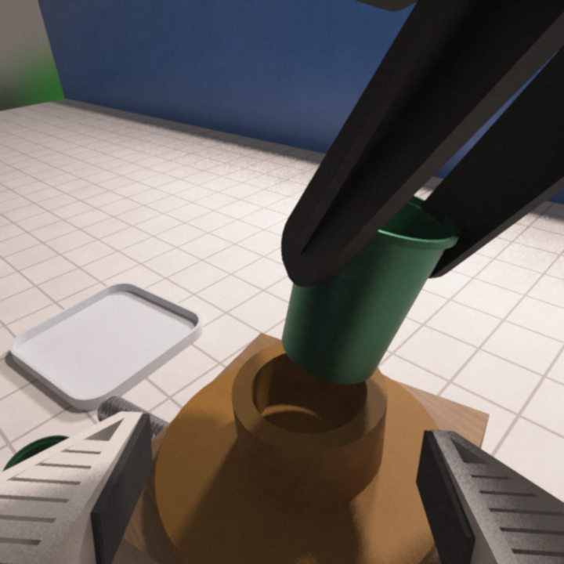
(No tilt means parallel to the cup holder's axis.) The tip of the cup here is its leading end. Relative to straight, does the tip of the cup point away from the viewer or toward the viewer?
toward
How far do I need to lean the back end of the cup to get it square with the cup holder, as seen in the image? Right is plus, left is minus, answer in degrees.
-17°
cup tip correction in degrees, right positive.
17
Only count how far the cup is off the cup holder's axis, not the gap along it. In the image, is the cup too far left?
No
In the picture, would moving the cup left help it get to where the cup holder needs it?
Yes
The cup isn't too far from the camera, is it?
Yes, it is.
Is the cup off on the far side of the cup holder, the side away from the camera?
Yes
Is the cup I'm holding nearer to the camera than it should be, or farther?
It's farther than it should be.
